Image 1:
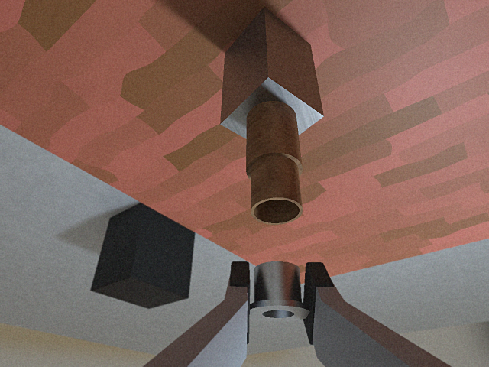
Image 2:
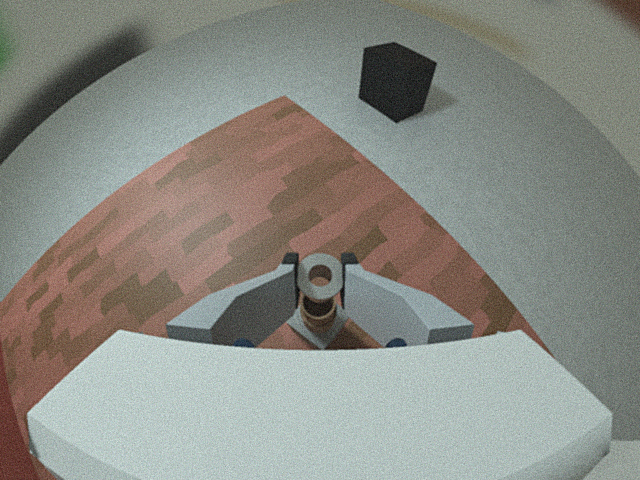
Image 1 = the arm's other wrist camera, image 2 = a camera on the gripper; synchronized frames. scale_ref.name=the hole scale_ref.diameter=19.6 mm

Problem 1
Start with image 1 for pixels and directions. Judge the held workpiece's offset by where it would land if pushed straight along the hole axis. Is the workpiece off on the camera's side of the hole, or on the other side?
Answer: the other side

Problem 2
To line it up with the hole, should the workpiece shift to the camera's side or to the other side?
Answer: the camera's side

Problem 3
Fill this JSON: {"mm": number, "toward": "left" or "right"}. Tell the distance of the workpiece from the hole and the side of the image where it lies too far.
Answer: {"mm": 1.2, "toward": "left"}

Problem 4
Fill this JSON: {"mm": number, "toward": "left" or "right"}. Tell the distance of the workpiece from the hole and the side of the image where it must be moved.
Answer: {"mm": 1.2, "toward": "right"}
